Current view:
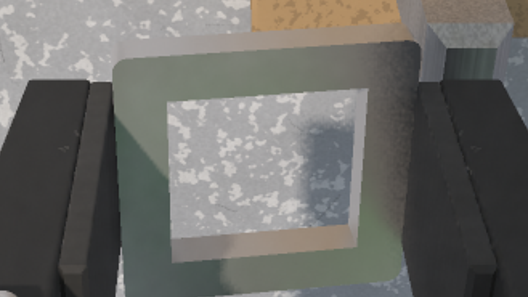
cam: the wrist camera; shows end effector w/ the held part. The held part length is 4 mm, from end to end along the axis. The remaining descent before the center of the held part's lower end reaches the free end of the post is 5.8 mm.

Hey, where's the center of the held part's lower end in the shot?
(260, 156)
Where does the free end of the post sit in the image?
(469, 68)
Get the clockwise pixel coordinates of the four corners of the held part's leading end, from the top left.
(109, 39), (411, 20), (390, 256), (123, 279)
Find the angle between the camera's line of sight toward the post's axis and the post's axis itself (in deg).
37°
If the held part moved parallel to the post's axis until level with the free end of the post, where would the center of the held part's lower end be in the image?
(259, 123)
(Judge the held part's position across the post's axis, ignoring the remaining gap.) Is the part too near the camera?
No
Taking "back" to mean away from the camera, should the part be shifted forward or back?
forward
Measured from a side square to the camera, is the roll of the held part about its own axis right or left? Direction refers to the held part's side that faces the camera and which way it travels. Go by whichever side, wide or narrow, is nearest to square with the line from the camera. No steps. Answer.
Right
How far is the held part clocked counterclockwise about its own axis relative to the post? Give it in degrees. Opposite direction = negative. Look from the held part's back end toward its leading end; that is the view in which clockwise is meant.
0
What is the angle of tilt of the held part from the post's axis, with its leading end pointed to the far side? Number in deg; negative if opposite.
3
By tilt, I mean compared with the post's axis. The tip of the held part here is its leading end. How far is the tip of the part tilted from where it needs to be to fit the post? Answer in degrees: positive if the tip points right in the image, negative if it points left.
-9°
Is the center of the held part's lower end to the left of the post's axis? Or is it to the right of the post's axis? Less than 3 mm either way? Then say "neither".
Left
